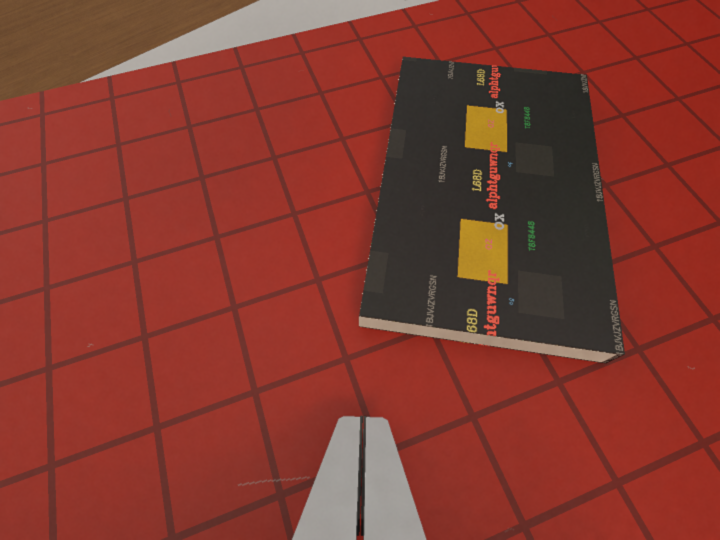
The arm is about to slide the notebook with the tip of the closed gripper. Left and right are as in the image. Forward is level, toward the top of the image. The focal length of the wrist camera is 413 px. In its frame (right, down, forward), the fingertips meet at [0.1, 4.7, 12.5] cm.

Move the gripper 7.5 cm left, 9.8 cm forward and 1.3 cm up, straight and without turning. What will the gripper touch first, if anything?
Nothing

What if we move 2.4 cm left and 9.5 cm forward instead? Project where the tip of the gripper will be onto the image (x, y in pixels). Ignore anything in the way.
[303, 177]

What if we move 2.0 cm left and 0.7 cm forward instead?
[297, 400]

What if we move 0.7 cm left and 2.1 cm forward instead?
[342, 356]

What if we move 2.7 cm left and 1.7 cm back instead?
[268, 486]

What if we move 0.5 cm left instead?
[347, 423]
